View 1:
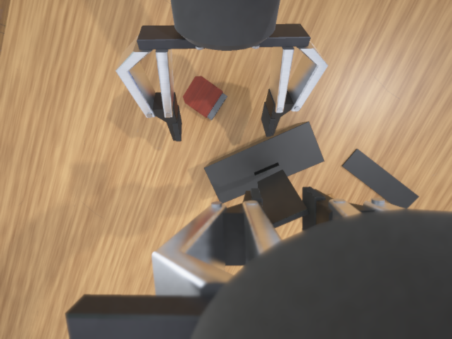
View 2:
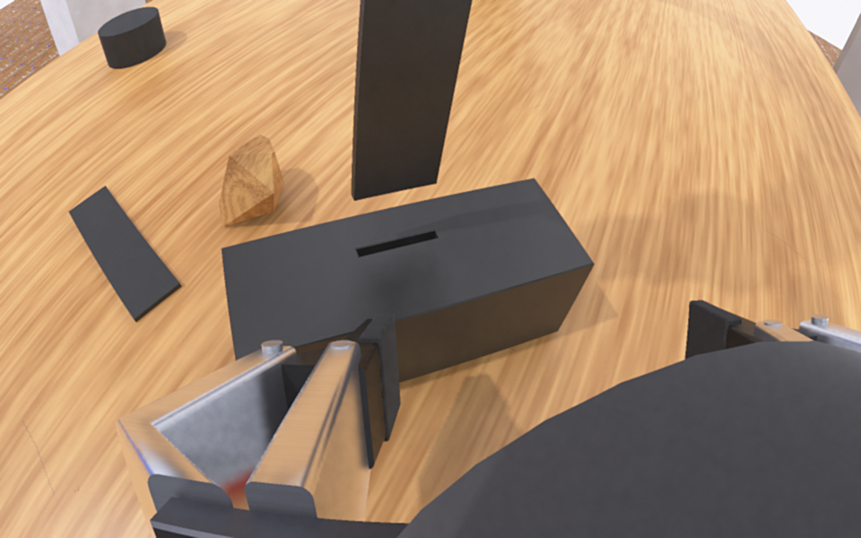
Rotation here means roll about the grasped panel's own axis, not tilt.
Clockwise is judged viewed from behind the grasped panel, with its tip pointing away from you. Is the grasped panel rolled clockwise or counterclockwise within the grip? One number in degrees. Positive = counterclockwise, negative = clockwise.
26
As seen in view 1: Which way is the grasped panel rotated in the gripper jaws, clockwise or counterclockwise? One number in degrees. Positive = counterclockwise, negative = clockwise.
26
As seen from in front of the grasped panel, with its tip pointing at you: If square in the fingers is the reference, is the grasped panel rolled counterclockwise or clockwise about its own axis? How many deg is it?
Clockwise, 26°
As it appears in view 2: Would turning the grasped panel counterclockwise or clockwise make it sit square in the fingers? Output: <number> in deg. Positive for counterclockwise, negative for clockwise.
-26
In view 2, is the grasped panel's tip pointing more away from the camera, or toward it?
Away
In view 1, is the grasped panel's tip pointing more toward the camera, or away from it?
Away
